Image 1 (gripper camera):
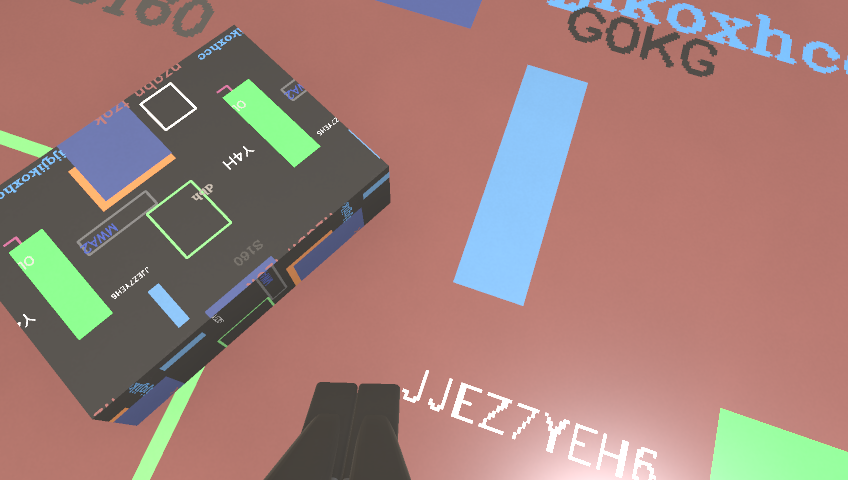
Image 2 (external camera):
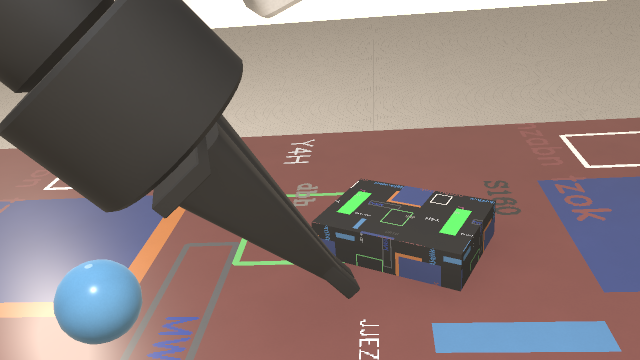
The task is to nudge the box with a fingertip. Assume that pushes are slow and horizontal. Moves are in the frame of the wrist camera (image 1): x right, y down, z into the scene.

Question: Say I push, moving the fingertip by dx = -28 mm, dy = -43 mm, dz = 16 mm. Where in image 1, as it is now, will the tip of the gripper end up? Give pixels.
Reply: [249, 202]

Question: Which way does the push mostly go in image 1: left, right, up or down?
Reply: up

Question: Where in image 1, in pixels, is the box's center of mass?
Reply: [188, 212]

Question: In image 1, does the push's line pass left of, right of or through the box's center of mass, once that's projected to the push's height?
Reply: Right of it

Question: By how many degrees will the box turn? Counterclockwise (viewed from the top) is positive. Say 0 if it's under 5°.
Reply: 16

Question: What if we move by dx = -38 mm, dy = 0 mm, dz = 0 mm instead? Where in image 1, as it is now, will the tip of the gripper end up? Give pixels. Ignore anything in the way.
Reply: [182, 397]
